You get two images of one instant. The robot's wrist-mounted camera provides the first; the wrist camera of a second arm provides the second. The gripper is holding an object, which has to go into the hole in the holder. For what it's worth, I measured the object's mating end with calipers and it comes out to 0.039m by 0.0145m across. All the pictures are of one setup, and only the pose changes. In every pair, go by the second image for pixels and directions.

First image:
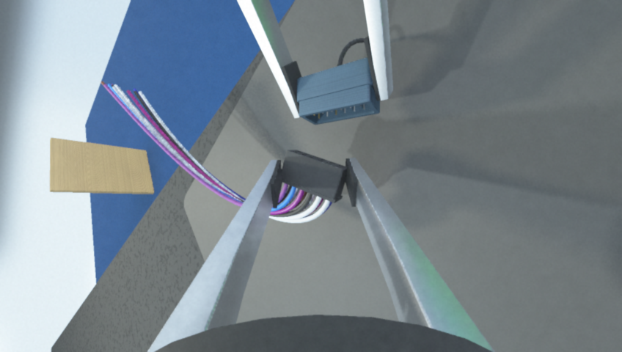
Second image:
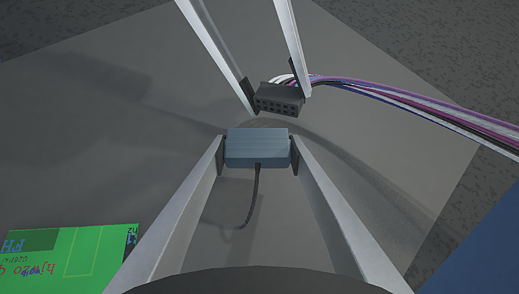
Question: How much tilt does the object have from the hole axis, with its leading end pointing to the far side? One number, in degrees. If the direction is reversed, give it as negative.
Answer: -10
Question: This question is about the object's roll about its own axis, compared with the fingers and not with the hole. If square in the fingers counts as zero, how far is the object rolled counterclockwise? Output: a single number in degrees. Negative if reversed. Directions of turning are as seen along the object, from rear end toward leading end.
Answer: 25
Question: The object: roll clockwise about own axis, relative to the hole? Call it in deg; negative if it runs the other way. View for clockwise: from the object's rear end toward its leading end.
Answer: 9
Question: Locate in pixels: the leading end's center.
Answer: [275, 107]
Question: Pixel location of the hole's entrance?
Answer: [257, 134]
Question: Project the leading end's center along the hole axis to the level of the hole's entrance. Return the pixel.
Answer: [276, 134]

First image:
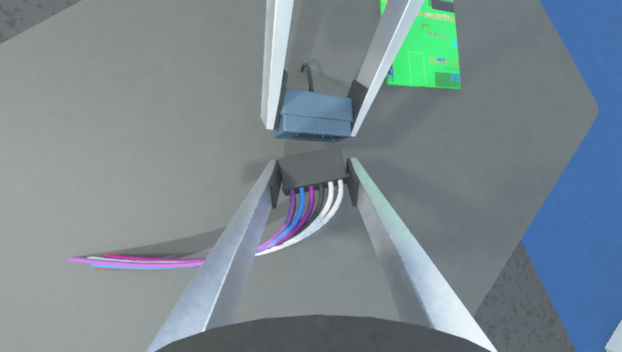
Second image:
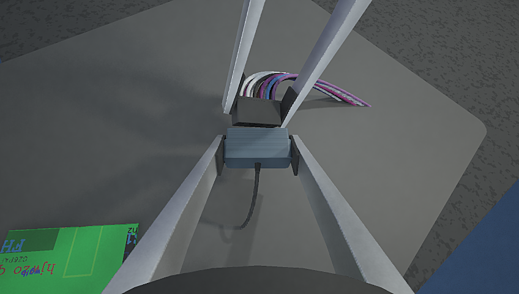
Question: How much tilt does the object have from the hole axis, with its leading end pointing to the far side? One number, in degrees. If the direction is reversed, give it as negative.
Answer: 18
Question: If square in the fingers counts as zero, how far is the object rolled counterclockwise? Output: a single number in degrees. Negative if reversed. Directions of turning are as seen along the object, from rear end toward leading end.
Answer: 1
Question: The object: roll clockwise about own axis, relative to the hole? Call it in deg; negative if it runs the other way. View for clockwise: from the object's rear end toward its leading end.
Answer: -26
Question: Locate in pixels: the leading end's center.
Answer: [257, 125]
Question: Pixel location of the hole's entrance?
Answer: [257, 134]
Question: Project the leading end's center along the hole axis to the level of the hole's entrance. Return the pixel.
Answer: [256, 137]

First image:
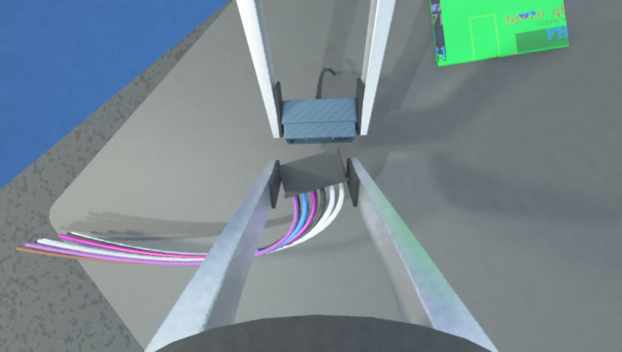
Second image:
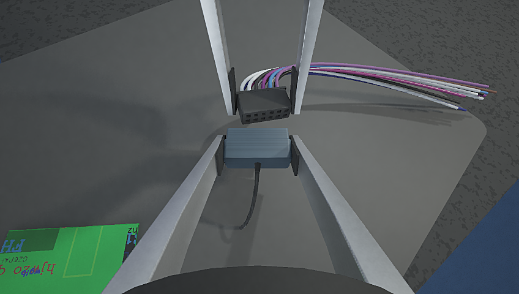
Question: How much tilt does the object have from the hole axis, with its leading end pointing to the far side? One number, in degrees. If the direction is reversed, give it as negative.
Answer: -3
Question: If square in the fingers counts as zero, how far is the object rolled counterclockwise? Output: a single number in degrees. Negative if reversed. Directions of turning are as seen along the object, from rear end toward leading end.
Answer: 9
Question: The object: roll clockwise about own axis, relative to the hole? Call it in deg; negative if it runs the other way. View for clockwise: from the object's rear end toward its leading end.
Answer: -7
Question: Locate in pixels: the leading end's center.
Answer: [267, 115]
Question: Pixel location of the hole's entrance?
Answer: [257, 134]
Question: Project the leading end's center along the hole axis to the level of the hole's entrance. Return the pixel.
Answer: [267, 129]

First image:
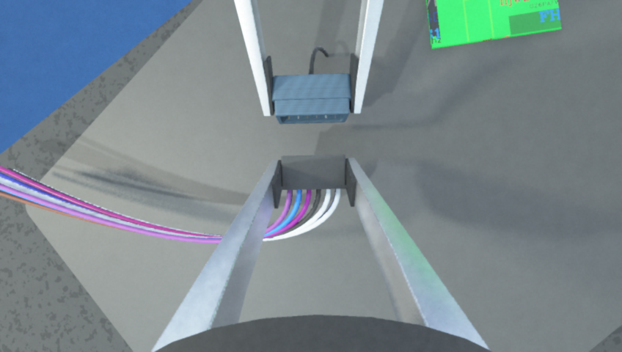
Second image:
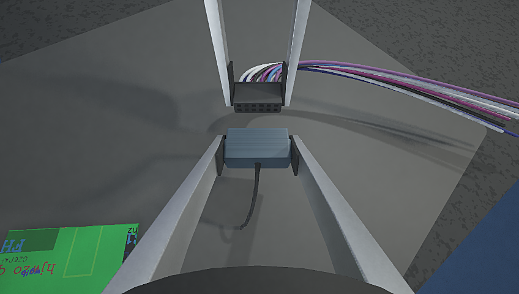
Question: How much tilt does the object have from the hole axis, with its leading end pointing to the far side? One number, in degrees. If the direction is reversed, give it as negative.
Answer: 0
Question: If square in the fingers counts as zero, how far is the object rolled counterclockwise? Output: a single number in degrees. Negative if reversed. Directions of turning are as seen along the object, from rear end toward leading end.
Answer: 0
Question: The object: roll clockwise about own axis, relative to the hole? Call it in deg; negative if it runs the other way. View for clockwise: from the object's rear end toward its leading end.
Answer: 0
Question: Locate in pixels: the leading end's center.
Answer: [257, 107]
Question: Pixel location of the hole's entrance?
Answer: [257, 134]
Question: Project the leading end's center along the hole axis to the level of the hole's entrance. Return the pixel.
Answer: [257, 134]

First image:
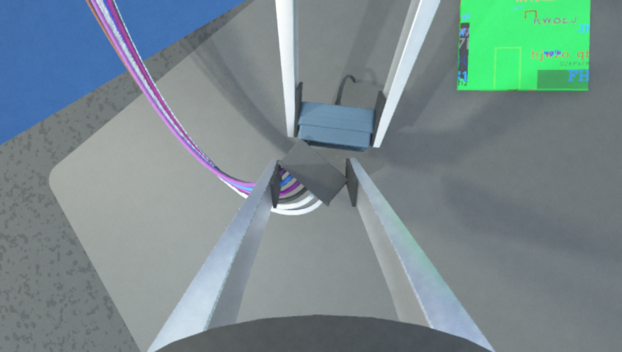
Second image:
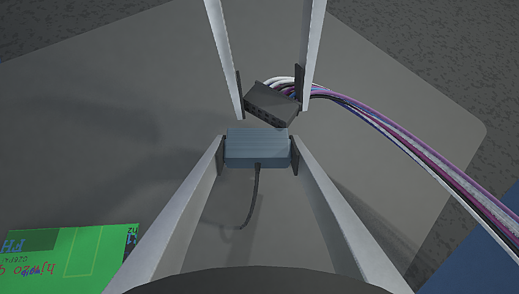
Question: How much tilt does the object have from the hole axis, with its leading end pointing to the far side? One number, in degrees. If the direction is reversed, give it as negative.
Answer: -2
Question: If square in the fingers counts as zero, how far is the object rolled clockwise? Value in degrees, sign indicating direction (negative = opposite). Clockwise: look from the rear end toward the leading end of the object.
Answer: -1
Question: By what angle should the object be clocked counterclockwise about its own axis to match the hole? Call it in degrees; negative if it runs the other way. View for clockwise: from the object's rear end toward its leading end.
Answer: 1
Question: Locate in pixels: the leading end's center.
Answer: [263, 115]
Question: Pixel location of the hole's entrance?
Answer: [257, 134]
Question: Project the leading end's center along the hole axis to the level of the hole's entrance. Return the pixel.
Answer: [263, 128]

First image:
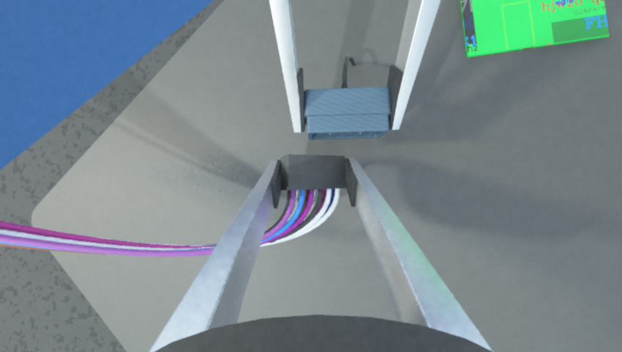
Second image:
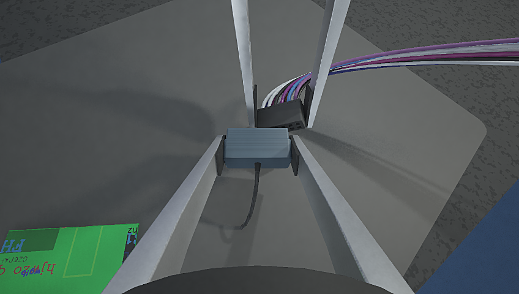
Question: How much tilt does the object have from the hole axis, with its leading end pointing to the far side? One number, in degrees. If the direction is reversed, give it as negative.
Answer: 0
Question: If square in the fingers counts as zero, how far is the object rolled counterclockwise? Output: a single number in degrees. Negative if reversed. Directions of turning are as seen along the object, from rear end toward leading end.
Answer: -24
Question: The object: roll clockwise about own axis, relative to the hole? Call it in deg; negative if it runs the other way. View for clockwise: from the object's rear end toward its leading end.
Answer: 24
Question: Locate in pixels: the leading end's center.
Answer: [280, 129]
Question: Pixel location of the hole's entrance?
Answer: [257, 134]
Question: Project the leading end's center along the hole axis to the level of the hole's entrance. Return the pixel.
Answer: [281, 140]
